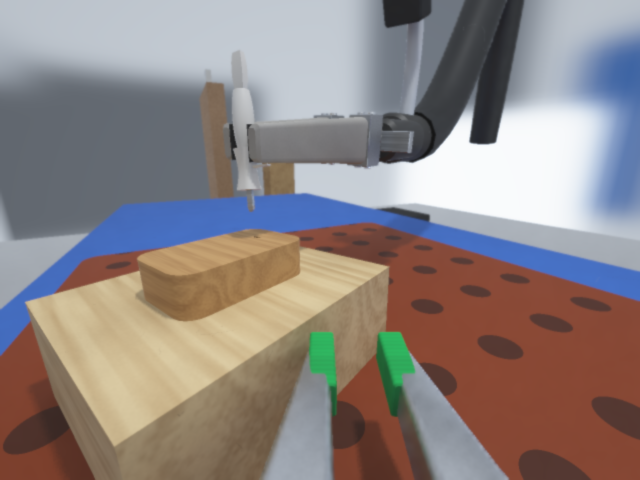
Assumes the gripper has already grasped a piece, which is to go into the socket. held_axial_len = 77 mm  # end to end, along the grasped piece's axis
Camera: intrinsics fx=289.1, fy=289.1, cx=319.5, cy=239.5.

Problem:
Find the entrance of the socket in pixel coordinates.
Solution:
(257, 237)

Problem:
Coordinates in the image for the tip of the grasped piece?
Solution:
(251, 211)

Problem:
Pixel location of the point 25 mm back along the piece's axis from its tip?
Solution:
(247, 162)

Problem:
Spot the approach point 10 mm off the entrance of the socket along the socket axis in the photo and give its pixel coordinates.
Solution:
(255, 218)

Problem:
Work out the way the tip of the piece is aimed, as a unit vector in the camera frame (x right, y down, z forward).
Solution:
[0.06, 0.99, 0.11]

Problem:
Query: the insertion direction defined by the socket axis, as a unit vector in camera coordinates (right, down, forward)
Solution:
[0.01, 0.96, 0.27]

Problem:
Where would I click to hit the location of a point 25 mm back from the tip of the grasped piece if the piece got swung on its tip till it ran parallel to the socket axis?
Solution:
(247, 161)

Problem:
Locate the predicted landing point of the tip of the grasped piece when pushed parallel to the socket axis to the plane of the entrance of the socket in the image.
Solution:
(253, 238)

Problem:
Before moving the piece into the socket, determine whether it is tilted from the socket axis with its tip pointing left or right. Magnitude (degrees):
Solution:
1° right

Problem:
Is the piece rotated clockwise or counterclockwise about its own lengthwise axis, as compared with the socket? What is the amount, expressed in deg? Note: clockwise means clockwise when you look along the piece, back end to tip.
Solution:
Unclear from this view: somewhere between 28° clockwise and 24° counterclockwise. A closer look or another angle would help.

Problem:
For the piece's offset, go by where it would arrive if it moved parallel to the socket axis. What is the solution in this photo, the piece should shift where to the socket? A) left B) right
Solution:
B

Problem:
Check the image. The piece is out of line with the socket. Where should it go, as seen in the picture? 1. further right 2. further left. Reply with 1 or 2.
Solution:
1

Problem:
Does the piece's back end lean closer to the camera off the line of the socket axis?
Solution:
no

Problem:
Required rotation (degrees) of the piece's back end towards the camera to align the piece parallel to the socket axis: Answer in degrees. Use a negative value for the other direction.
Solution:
+9

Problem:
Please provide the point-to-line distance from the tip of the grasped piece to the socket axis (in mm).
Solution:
2.6
